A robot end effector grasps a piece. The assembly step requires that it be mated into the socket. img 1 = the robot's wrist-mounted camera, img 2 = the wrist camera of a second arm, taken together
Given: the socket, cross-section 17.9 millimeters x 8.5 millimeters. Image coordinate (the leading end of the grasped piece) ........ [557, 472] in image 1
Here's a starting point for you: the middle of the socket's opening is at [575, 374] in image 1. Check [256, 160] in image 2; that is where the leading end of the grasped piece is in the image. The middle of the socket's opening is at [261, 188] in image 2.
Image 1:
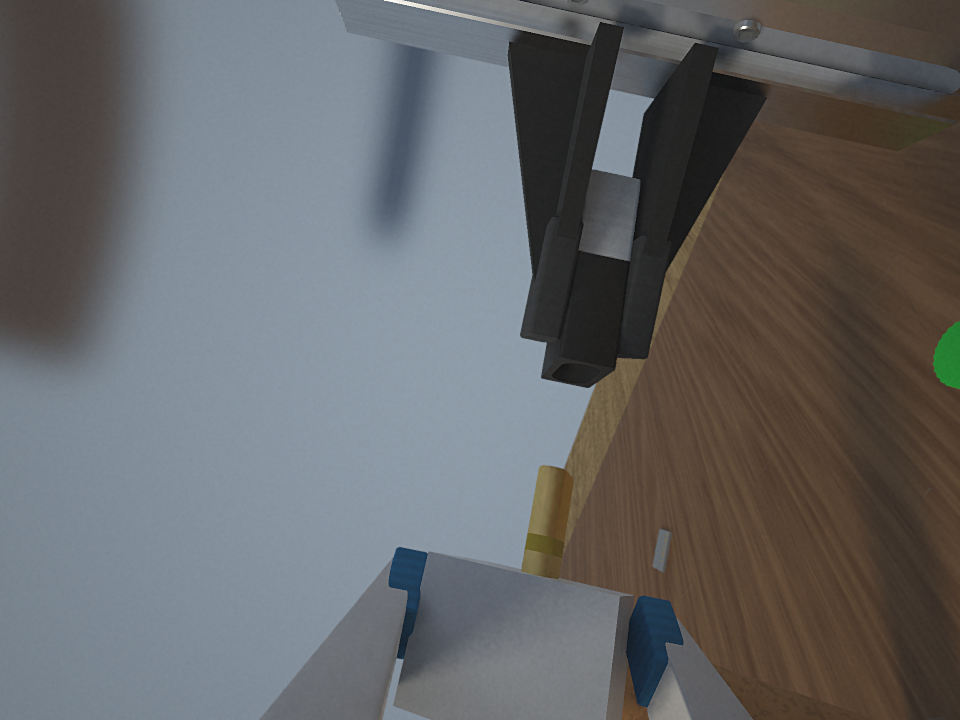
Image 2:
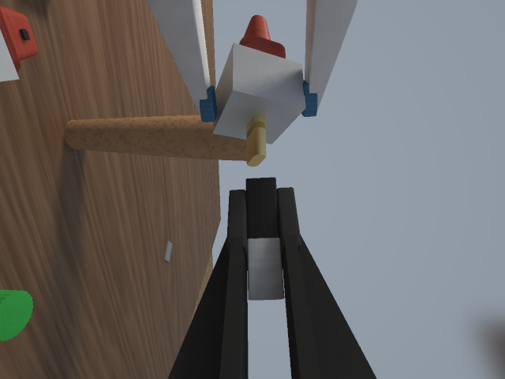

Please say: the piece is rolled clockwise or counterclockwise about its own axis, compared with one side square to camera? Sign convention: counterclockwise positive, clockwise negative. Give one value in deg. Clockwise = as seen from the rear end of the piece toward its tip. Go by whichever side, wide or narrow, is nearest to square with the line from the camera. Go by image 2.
22

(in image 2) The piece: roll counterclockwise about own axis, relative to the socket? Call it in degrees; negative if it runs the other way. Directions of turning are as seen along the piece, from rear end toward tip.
24

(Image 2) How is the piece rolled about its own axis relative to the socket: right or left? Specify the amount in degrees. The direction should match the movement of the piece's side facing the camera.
24° right

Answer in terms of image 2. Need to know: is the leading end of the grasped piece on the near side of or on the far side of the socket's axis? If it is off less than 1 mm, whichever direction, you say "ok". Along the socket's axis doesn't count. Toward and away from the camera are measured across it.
far side

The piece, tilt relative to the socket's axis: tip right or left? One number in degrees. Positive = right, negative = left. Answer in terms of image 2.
-1

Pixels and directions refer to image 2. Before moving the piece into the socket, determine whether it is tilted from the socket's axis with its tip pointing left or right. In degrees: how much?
1° left

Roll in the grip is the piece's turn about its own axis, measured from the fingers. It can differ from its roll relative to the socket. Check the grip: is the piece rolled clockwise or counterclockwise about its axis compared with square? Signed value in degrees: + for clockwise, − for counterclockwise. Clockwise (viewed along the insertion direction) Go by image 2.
-24

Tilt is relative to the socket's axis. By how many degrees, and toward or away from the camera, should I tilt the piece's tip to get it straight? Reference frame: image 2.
5 degrees, toward the camera.

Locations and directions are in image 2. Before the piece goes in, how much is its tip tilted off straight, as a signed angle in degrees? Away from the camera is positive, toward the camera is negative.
+5°
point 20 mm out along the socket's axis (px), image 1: [560, 465]
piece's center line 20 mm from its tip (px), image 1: [542, 562]
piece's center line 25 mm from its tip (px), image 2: [255, 118]
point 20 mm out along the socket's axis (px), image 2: [259, 148]
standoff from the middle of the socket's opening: 20.7 mm
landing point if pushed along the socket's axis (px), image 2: [257, 199]
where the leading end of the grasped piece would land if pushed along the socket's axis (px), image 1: [570, 386]
